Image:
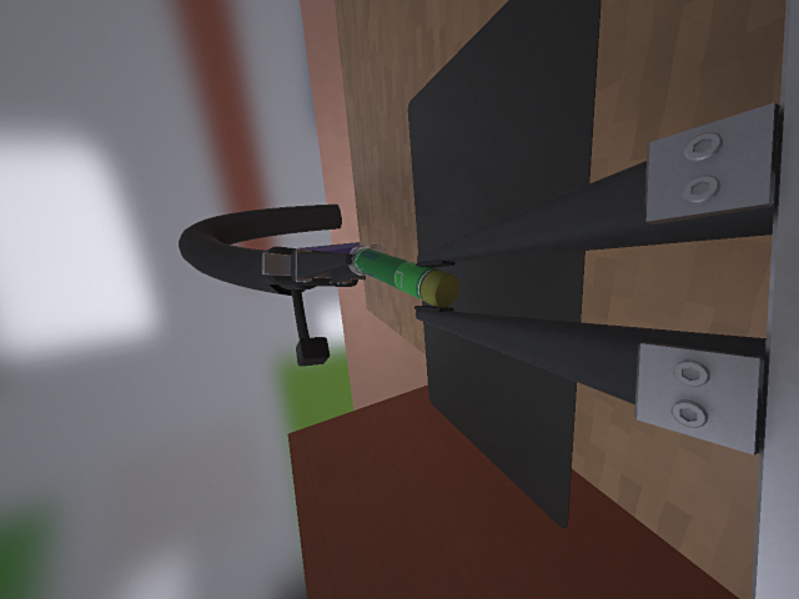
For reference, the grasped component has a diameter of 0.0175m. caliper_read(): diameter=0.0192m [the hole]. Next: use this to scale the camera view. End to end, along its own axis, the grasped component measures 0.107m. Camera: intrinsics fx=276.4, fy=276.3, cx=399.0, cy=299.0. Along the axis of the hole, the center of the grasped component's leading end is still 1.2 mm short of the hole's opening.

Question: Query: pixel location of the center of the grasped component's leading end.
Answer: [353, 255]
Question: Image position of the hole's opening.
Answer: [377, 258]
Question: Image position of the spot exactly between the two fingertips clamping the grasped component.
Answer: [421, 286]
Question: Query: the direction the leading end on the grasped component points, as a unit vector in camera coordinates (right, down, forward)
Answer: [-0.55, -0.29, 0.78]
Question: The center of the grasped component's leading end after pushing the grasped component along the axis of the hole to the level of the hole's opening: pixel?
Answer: [352, 255]
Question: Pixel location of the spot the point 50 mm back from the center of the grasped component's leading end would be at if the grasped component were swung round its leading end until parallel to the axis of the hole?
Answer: [389, 248]
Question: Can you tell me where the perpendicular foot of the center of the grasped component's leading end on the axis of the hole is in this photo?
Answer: [377, 258]
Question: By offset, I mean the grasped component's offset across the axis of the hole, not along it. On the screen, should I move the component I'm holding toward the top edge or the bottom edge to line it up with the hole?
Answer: bottom
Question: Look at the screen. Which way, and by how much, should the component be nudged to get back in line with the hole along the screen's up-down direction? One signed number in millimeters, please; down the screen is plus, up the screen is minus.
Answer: +5 mm
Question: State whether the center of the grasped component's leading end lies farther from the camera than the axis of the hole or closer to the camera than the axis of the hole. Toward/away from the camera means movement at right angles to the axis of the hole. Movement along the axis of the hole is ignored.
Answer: closer
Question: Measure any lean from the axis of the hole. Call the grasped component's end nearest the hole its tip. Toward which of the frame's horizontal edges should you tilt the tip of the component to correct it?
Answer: Toward the bottom edge
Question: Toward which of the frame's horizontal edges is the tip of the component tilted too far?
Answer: Toward the top edge
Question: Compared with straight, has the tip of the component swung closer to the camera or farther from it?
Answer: farther
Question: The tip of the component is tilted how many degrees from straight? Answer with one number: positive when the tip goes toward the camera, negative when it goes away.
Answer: -5°
